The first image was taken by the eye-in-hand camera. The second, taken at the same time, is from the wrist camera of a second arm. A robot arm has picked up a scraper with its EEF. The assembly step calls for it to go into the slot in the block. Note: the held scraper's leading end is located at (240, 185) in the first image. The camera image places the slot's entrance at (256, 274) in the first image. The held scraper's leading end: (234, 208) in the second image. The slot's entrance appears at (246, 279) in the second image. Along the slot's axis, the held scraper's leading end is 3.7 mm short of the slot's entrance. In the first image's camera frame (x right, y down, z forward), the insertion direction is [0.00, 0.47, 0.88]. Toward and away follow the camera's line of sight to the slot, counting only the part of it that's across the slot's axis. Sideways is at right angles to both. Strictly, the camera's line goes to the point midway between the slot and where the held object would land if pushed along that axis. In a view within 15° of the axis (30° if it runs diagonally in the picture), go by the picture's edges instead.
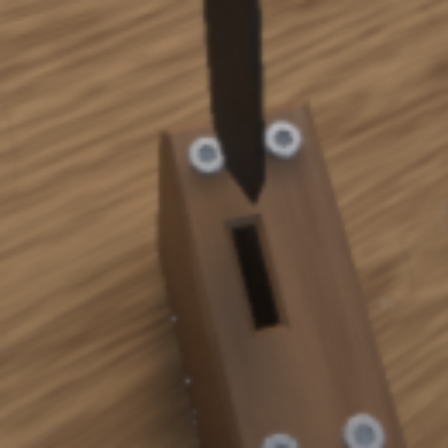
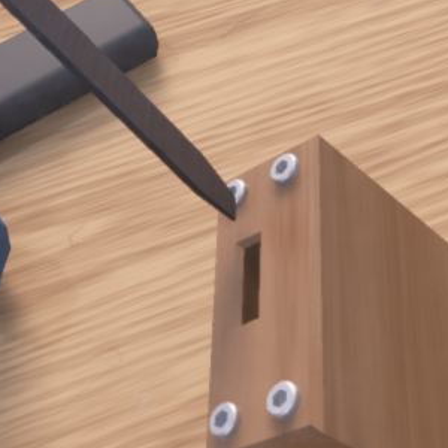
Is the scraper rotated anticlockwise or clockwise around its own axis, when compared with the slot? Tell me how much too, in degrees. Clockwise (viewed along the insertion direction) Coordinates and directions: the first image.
17.5° anticlockwise
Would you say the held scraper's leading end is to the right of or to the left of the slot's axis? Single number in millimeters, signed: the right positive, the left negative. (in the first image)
-4.4
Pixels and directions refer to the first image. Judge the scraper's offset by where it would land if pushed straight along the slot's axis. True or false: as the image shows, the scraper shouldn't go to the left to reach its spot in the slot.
True
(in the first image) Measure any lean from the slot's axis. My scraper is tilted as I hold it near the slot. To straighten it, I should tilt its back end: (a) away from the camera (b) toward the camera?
b
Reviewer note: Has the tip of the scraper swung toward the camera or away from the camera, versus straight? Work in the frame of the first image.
The tip has swung 13.7° toward the camera.
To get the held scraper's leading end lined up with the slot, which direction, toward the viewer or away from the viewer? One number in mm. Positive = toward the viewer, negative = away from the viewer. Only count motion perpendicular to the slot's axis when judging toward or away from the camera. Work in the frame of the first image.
9.8
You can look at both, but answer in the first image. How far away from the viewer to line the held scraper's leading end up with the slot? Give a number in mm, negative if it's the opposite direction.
-9.8
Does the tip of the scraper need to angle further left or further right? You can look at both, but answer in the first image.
Further left
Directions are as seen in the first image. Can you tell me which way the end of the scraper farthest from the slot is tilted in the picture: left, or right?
Left
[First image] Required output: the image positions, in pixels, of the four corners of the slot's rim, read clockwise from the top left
(230, 226), (255, 221), (281, 323), (256, 329)
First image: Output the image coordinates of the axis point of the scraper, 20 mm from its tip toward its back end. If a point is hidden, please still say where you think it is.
(235, 91)
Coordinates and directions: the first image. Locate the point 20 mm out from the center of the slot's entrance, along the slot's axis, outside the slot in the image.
(267, 228)
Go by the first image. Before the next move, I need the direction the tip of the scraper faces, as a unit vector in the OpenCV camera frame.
[0.08, 0.69, 0.72]
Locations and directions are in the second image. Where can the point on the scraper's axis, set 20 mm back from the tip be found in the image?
(140, 114)
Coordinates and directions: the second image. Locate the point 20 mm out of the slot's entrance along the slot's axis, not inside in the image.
(146, 218)
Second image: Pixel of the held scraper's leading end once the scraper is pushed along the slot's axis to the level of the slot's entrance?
(250, 219)
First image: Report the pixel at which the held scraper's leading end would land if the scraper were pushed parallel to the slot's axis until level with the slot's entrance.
(238, 194)
